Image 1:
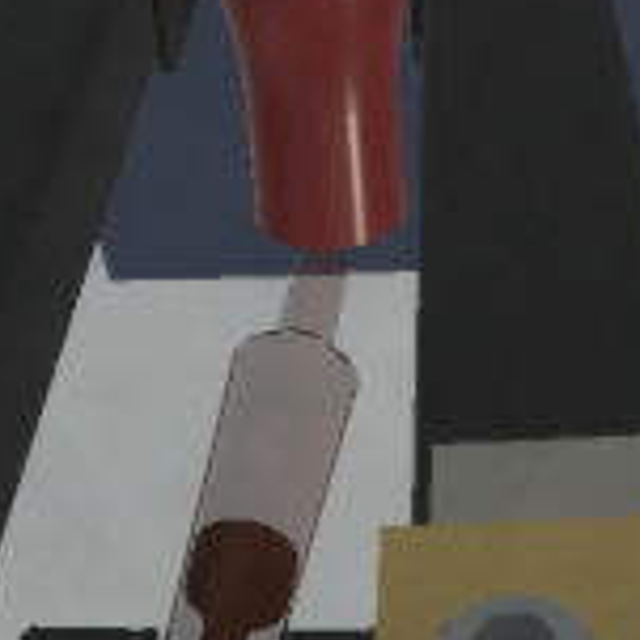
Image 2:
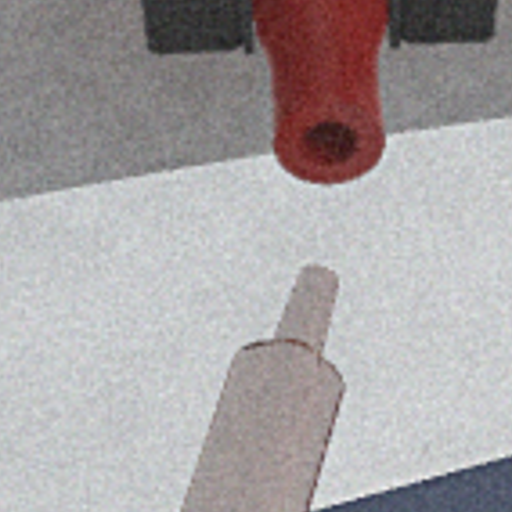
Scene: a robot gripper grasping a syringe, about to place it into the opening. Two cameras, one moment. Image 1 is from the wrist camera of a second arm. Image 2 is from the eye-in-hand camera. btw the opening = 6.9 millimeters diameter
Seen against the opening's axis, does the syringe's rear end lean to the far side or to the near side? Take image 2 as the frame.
far side
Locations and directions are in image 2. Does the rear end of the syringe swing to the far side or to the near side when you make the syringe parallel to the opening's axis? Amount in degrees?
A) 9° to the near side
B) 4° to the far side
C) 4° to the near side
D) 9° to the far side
C
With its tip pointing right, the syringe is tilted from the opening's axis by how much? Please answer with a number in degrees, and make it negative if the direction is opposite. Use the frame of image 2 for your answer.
16
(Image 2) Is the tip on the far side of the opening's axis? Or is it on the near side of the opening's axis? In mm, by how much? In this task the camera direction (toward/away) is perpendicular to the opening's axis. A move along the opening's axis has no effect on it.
10.9 mm to the far side
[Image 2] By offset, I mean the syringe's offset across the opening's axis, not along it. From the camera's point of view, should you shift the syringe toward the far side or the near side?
The near side
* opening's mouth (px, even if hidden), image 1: (331, 212)
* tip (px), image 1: (326, 256)
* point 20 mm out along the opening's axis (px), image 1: (345, 402)
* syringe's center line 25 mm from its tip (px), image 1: (274, 450)
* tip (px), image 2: (319, 278)
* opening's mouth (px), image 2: (329, 143)
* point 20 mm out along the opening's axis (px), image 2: (337, 268)
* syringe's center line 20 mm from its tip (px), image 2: (274, 418)
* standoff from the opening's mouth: 10.7 mm
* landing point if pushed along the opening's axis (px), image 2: (315, 213)
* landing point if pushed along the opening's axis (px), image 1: (318, 155)
